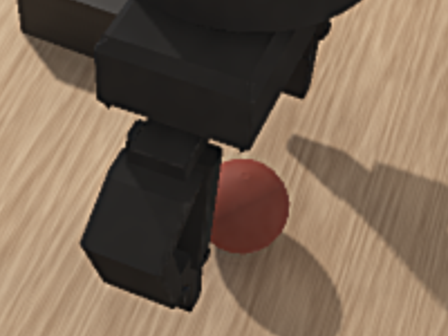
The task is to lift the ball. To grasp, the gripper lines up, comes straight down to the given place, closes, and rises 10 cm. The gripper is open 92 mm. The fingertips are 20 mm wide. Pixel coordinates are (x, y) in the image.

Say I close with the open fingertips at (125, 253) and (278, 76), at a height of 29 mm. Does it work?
No.
